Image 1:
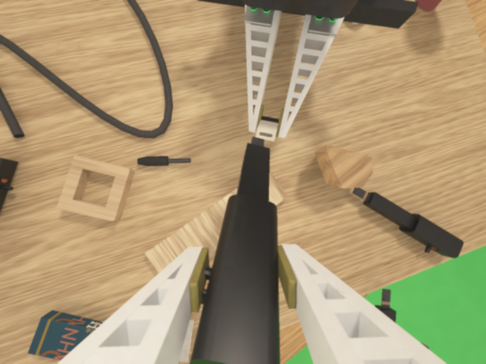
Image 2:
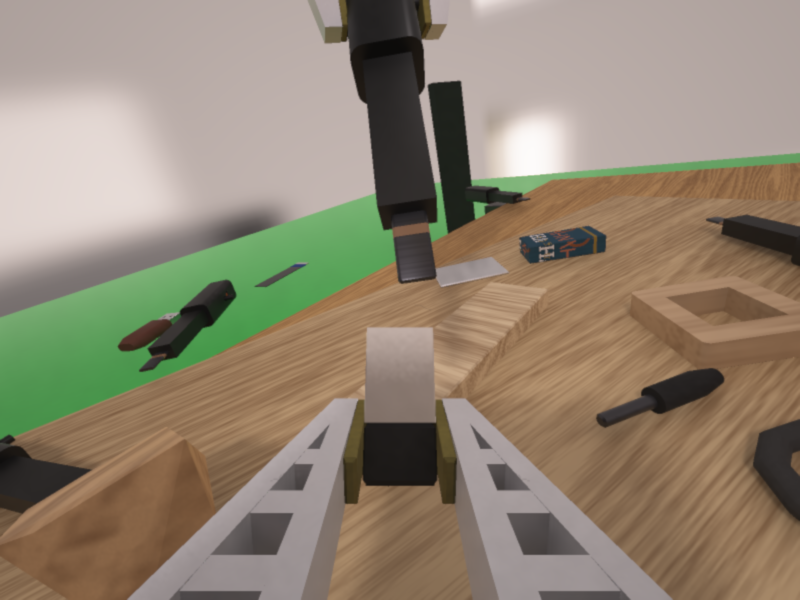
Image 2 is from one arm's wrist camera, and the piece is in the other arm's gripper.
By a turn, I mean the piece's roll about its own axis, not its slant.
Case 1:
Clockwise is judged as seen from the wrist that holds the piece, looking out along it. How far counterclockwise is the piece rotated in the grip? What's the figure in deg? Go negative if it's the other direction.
-13
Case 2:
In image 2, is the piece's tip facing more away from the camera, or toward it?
toward
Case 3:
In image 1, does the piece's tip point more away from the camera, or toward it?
away
